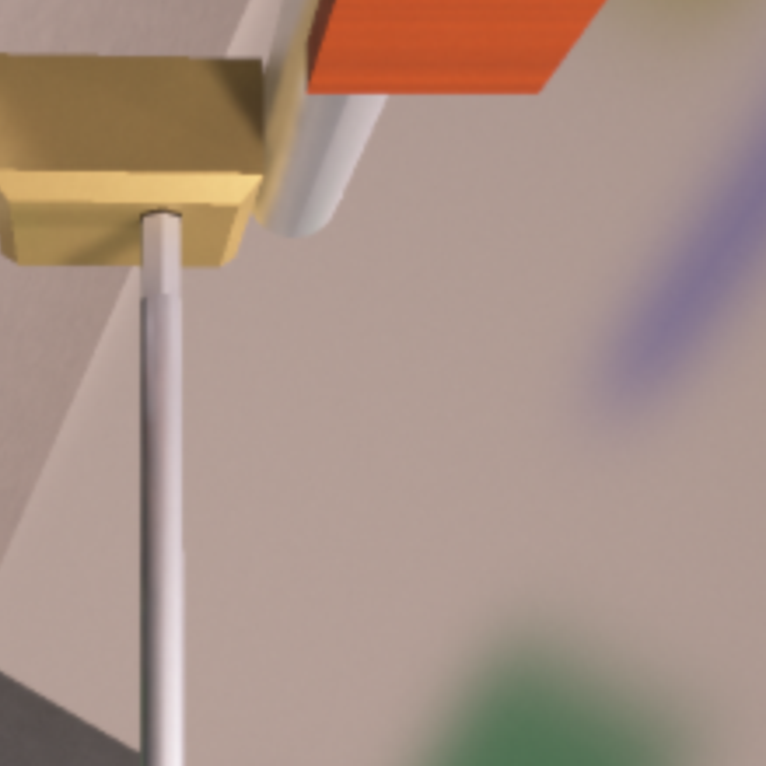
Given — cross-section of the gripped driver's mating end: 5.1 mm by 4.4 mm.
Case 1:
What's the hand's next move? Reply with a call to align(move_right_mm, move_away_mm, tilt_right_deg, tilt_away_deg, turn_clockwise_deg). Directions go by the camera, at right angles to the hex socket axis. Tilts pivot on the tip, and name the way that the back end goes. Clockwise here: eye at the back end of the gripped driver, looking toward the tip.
align(0.0, 0.0, 0, 0, 0)
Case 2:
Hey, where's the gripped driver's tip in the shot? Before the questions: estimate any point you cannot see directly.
[160, 219]
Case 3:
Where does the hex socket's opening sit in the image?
[160, 218]
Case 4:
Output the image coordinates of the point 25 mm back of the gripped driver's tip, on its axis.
[161, 425]
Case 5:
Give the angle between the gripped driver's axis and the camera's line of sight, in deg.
66.9
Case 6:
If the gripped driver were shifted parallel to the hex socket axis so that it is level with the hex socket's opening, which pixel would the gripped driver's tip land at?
[160, 218]
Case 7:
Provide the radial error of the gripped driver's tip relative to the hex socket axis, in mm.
0.0
